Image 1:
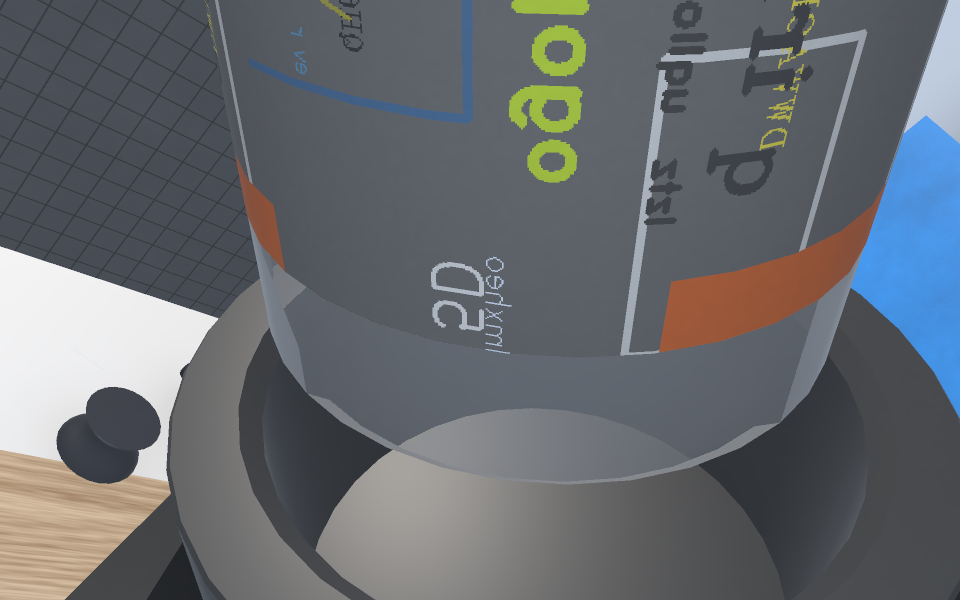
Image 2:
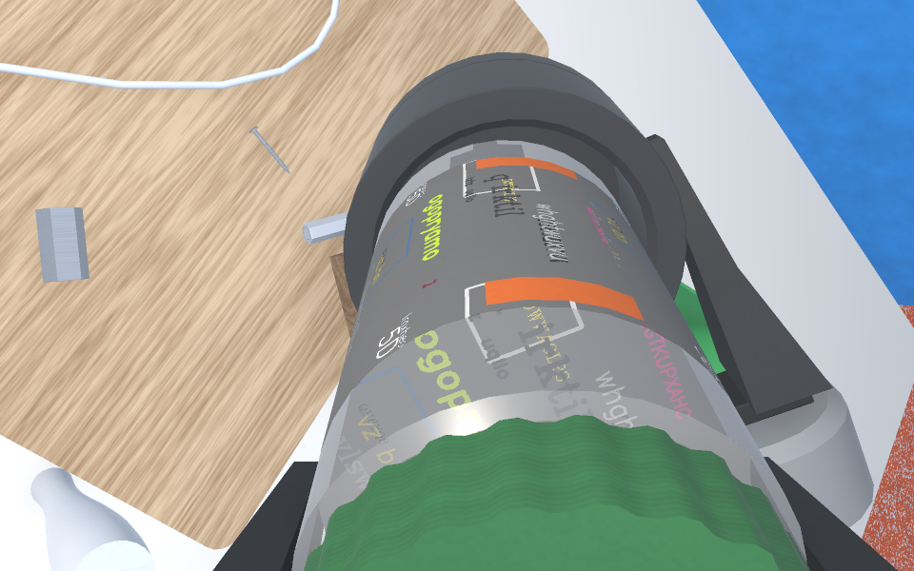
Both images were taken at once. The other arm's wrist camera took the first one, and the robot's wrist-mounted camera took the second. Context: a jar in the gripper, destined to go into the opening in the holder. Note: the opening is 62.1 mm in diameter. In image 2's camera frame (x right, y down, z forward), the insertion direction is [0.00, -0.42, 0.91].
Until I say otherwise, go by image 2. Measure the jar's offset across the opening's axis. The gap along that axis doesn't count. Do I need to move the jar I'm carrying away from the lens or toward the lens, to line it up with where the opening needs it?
I need to move it away from the lens.
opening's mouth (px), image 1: (559, 369)
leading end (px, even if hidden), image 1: (543, 289)
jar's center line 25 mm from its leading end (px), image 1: (557, 53)
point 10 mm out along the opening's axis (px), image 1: (565, 292)
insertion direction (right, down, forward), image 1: [0.00, 0.80, 0.59]
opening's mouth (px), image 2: (514, 261)
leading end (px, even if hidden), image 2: (502, 261)
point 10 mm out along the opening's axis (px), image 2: (517, 279)
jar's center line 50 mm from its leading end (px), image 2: (517, 383)
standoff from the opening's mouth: 7 mm
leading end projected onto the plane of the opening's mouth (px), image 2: (500, 249)
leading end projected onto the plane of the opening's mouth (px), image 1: (539, 344)
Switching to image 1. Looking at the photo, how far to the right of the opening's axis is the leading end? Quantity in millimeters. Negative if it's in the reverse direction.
-2
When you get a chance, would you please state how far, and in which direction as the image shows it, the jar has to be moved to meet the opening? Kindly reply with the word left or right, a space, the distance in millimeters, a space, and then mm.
right 2 mm
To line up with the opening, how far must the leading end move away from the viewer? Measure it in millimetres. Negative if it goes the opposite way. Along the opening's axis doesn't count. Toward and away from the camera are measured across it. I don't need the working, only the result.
-4
